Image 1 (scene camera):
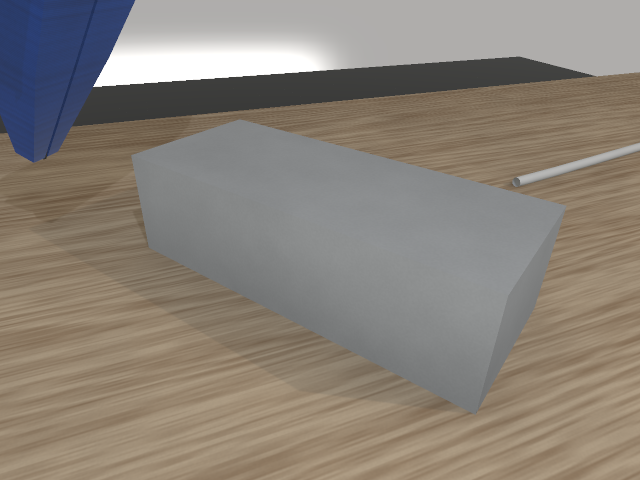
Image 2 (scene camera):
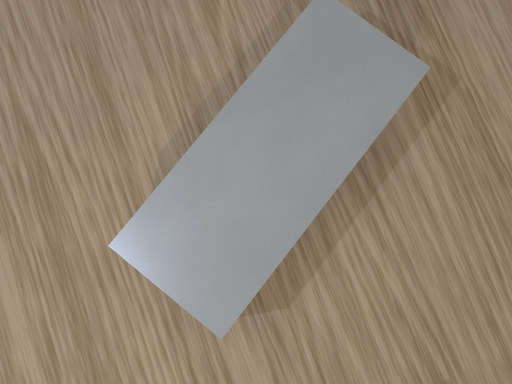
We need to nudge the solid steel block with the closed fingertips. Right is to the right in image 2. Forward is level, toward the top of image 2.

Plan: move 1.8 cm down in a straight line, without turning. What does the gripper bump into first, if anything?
Nothing
